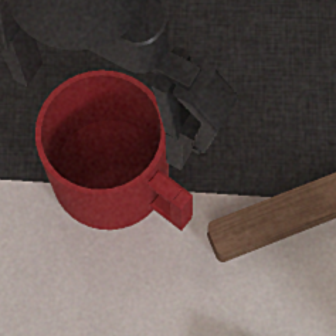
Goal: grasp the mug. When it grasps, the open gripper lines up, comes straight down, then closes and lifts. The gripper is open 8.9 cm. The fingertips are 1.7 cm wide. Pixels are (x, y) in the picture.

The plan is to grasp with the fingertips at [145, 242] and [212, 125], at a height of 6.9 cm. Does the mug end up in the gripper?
Yes.
